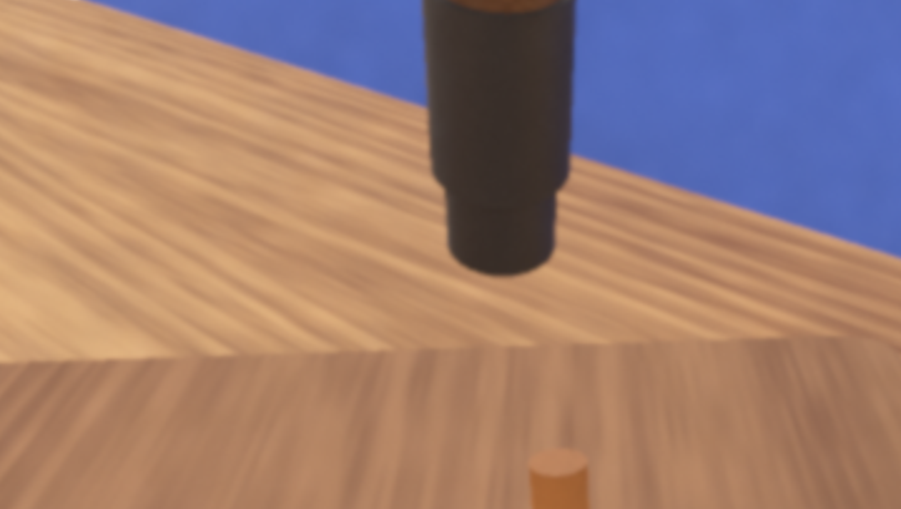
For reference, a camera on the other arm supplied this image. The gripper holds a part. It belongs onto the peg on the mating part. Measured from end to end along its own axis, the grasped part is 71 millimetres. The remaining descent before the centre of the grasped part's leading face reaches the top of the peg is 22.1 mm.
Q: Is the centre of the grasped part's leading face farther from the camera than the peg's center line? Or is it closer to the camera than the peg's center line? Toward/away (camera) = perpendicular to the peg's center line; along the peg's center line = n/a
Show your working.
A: Bottom at (501, 244), peg at (558, 461)
Gap along the axis ≈ 22.1 mm
Pushed straight on, it lands at (513, 417)
Its miss has a component of 47.5 px farther from the camera
Scale that way ≈ 3.87 px/mm
Offset = 47.5 / 3.87 = 12.3 mm
Answer: farther
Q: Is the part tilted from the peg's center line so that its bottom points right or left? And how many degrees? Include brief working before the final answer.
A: Bottom at (501, 244)
20 mm back along its center line: (500, 95)
If it were straight, that would be at (490, 68)
The difference has a component of 9.6 px right
At about 9.66 px/mm, that's 9.6 / 9.66 = 1.0 mm
Its back end leans asin(1.0 / 20) = 3° that way, so its bottom points left
Answer: 3° left
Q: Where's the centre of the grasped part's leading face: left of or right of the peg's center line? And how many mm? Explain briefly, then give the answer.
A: Bottom at (501, 244), peg at (558, 461)
Gap along the axis ≈ 22.1 mm
Pushed straight on, it lands at (513, 417)
Its miss has a component of 42.3 px left
Scale that way ≈ 8.67 px/mm
Offset = 42.3 / 8.67 = 4.9 mm
Answer: 4.9 mm left
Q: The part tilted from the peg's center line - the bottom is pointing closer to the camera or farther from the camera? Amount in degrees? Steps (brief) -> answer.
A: If it were straight, the part would be seen about 71° from end-on
It's seen about 51° from end-on
Its back end leans 71 - 51 = 20° closer to the camera, so its bottom points farther from the camera
Answer: 20° farther
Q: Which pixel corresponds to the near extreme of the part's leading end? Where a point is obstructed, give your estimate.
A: (502, 278)
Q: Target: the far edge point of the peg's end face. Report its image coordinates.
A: (557, 448)
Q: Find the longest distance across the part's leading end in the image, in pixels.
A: 108
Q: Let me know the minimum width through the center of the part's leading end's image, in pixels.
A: 67
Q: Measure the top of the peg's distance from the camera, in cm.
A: 15.5 cm
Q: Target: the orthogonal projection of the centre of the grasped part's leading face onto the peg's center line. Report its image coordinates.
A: (548, 280)
